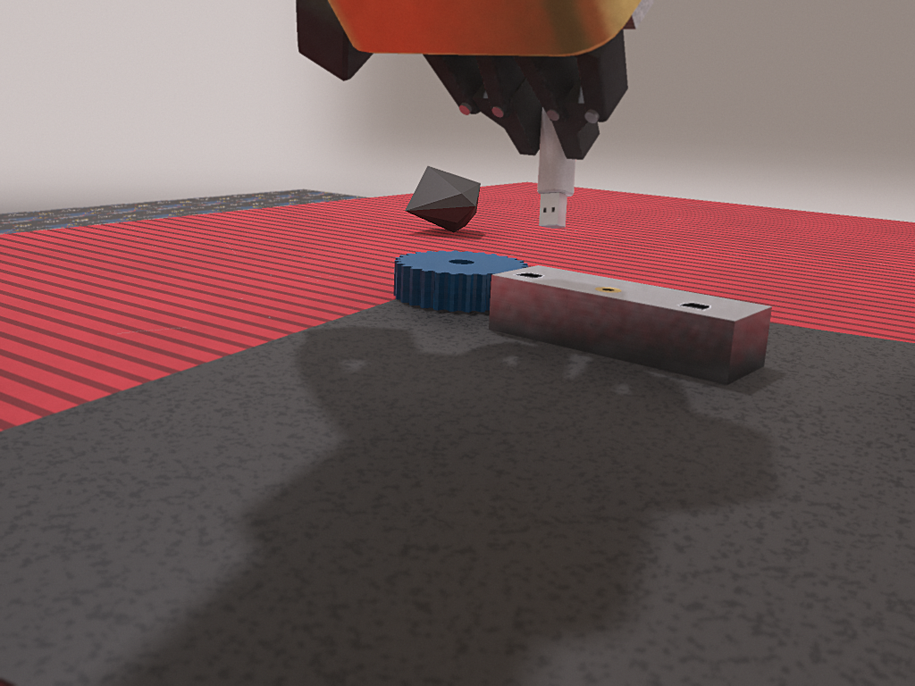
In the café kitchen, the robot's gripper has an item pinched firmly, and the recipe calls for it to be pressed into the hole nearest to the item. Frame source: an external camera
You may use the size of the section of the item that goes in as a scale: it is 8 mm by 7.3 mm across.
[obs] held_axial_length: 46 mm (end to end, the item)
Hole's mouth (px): (530,275)
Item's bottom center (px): (553,227)
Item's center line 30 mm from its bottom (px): (558,145)
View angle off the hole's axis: 79°
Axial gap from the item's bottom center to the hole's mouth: 19 mm
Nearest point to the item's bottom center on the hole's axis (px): (533,224)
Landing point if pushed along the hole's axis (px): (549,279)
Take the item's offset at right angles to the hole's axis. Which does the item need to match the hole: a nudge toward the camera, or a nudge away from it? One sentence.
It needs a nudge away from the camera.
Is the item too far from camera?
No
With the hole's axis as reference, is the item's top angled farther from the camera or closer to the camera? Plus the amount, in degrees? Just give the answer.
Farther, 16°
